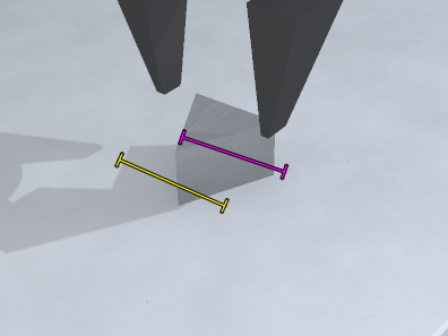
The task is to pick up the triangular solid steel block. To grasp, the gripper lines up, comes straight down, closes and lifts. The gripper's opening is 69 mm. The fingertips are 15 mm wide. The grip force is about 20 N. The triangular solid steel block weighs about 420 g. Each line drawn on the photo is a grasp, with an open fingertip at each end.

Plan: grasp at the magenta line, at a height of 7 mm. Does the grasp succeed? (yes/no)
yes
